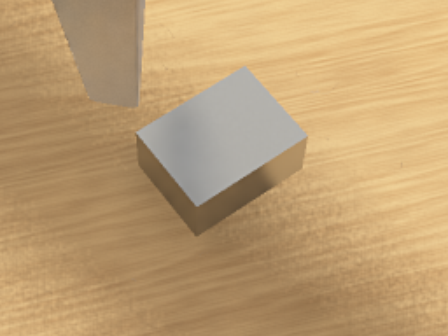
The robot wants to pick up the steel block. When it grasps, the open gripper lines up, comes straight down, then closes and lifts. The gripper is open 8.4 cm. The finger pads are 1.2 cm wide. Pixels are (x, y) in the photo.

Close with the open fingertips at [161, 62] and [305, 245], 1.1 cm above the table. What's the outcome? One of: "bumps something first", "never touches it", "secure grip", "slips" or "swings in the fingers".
secure grip
